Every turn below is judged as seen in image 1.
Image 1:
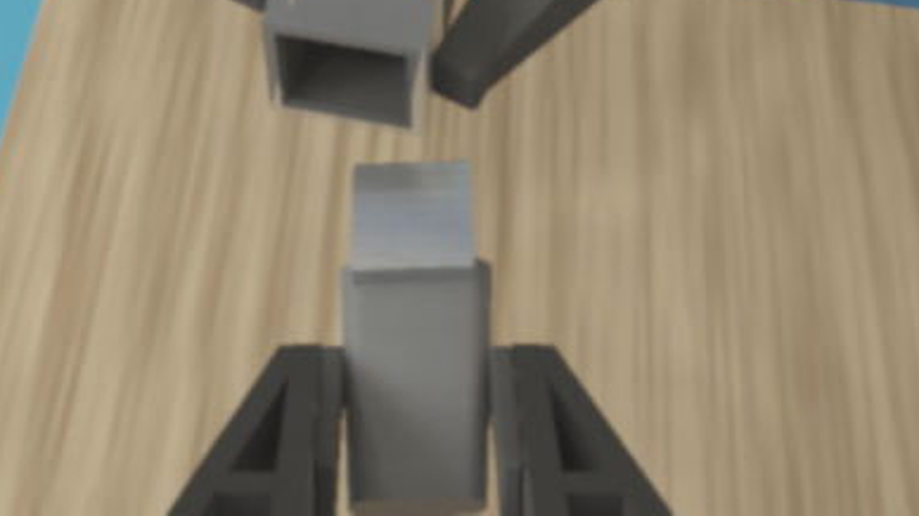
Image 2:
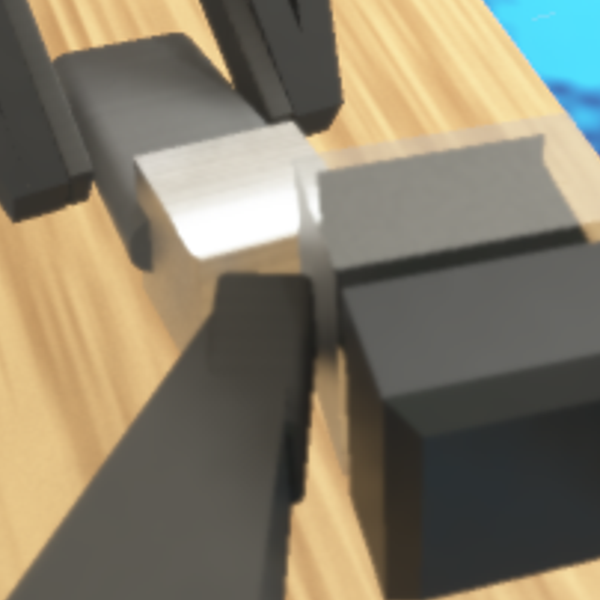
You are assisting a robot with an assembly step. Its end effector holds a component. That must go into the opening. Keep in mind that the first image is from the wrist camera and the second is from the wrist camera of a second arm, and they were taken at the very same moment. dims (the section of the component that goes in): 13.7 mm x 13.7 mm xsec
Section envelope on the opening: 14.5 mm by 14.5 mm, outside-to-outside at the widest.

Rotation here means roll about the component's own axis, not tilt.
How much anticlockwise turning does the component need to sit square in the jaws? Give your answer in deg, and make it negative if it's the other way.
-4
